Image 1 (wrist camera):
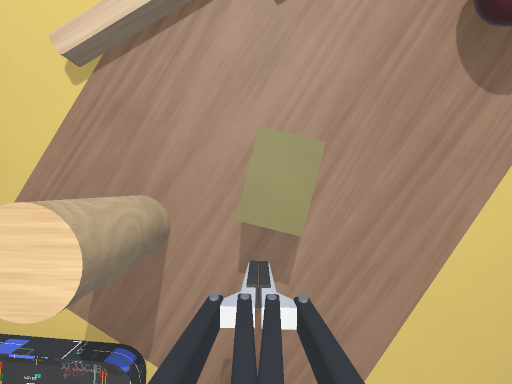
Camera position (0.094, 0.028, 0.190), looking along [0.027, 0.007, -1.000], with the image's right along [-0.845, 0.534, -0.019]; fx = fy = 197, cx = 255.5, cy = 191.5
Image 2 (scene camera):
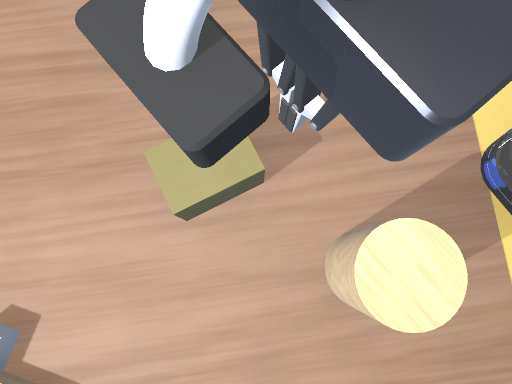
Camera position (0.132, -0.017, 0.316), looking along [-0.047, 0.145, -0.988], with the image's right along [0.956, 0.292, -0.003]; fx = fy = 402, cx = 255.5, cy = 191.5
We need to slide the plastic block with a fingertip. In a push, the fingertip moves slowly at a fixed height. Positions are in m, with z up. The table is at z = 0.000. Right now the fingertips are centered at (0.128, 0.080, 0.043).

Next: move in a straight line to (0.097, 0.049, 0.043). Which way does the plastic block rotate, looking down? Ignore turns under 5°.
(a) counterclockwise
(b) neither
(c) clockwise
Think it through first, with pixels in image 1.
The push goes from (258, 269) to (272, 213).
In image 1, it goes mostly up.
The center of mass is at (277, 182).
The push's line passes through the center of mass.
Pushing up, through the center of mass, slides it with almost no turn.
Answer: b
